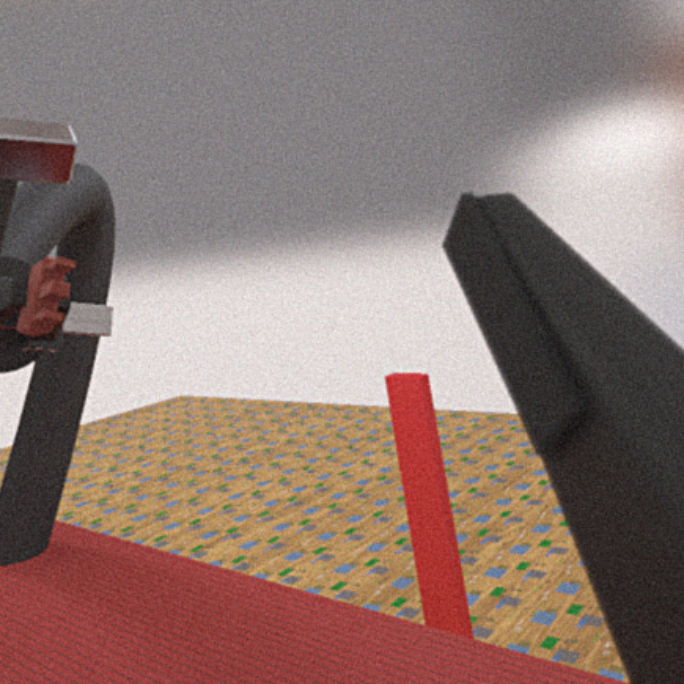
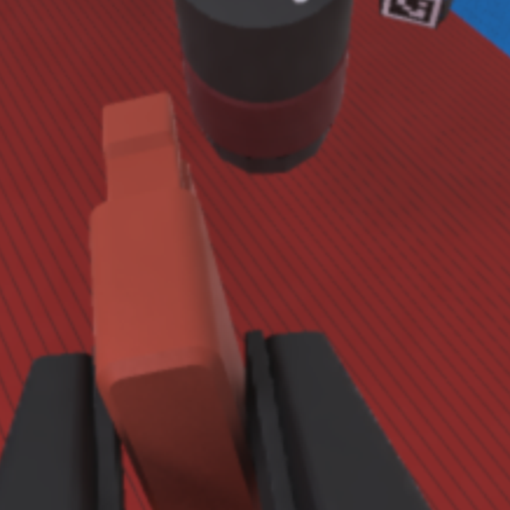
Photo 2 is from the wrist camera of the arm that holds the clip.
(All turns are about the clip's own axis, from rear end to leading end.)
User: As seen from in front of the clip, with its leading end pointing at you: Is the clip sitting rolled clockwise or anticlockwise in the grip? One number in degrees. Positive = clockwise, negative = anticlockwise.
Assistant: 9.3

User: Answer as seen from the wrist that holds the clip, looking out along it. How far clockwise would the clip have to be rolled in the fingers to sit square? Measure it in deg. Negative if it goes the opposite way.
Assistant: 9.3

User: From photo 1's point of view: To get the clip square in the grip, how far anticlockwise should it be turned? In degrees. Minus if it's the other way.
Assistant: 9.3
